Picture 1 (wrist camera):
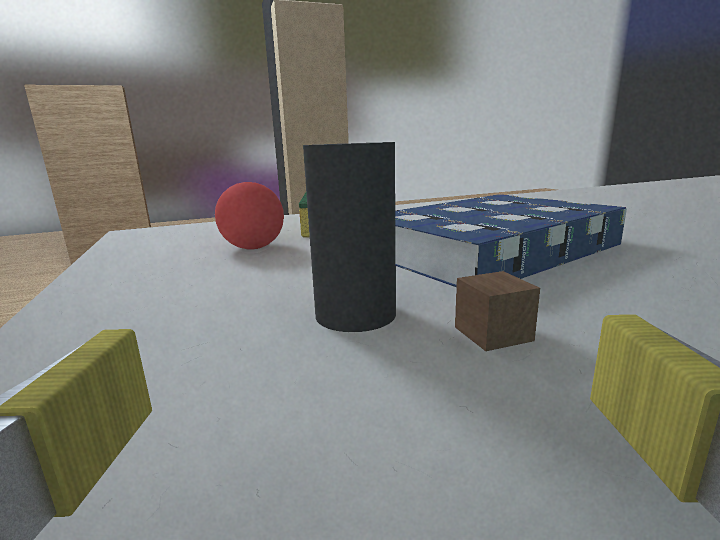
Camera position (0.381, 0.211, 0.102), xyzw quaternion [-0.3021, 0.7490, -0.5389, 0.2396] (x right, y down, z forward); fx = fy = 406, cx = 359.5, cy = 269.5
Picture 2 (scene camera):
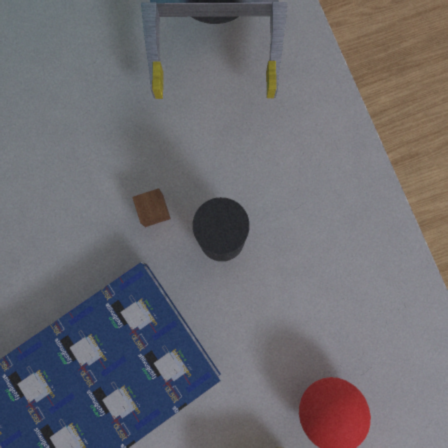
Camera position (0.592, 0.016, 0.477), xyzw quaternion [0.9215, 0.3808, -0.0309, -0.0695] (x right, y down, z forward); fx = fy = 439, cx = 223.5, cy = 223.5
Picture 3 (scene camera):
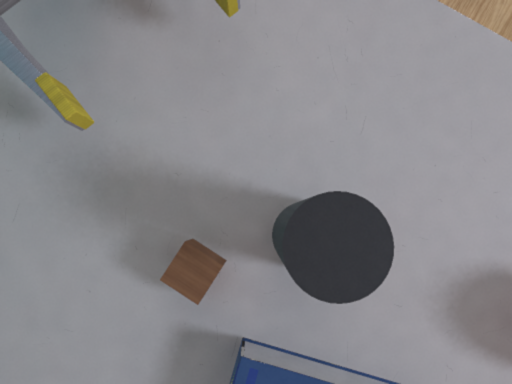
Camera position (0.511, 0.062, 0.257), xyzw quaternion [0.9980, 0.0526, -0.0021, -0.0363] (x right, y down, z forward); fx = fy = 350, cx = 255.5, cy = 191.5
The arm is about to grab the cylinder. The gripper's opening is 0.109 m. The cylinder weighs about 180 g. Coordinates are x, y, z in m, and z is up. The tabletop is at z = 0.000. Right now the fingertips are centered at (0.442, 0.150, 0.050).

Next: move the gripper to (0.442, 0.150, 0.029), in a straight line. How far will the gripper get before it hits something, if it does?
About 0.014 m

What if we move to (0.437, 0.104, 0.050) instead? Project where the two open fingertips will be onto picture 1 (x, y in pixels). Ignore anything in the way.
(307, 317) and (661, 307)

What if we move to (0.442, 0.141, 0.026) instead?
(195, 435) and (593, 425)

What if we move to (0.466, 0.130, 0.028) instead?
(197, 379) and (524, 370)

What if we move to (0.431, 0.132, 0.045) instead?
(236, 378) and (662, 366)

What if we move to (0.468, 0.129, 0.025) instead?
(197, 385) and (519, 376)

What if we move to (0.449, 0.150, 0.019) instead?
(159, 462) and (552, 452)
